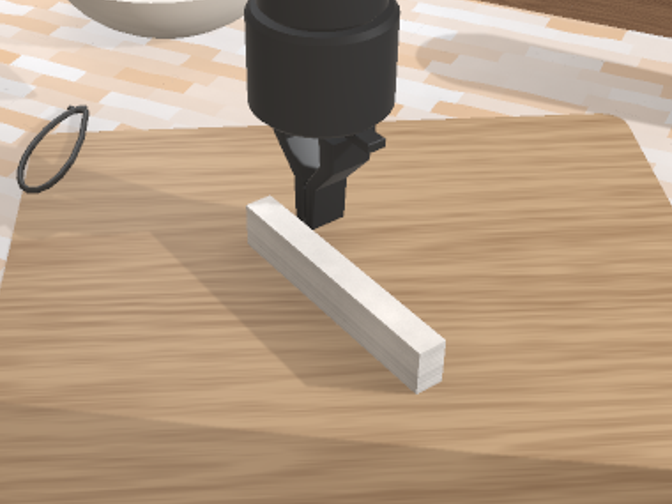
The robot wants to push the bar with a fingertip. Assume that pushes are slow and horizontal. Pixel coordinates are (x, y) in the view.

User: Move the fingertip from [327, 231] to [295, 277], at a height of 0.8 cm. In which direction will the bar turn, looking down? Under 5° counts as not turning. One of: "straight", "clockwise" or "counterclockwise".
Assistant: counterclockwise
